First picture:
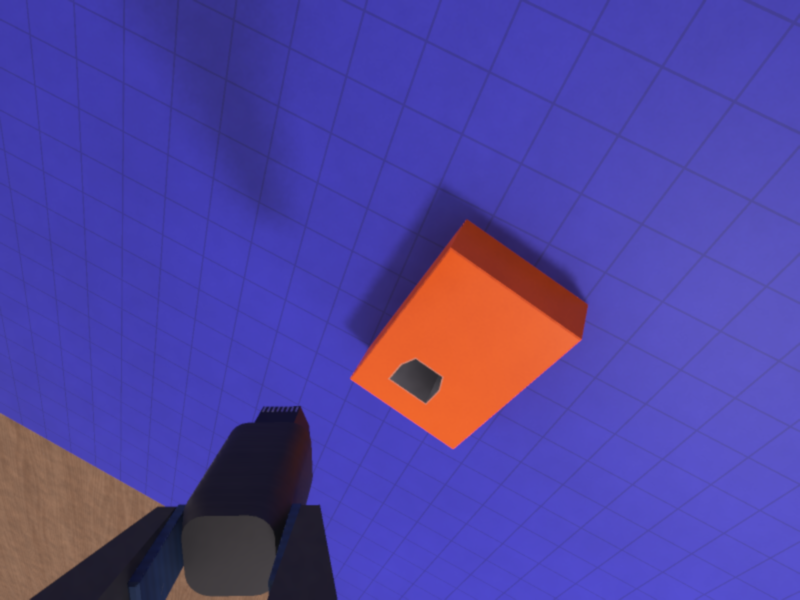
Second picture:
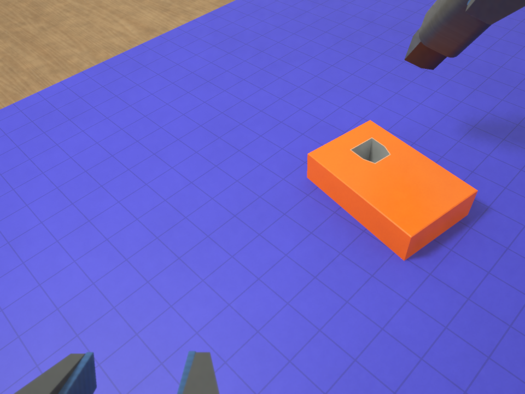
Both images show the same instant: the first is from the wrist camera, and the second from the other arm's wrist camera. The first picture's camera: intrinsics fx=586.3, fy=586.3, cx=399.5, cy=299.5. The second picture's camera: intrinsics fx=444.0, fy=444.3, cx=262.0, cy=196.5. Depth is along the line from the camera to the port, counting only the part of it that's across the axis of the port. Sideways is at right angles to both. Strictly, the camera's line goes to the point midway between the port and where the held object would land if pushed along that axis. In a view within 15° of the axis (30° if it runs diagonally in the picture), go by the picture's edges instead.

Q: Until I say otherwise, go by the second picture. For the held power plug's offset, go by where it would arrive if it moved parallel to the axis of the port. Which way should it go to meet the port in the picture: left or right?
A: Left
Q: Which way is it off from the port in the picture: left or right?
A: Right
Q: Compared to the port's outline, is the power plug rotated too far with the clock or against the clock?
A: against
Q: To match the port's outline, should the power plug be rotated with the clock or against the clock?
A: with
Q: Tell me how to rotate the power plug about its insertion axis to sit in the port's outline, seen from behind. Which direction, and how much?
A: Clockwise, 33 degrees
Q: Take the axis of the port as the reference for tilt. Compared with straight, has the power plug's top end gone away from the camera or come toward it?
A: Toward
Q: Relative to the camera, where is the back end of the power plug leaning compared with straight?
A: Toward the camera
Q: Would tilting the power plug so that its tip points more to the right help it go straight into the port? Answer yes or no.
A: yes
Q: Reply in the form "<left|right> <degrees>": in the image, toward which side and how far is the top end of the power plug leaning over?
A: right 21
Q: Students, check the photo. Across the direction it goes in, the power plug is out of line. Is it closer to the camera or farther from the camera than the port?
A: Farther
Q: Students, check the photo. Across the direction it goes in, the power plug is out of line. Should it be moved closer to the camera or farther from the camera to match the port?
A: Closer
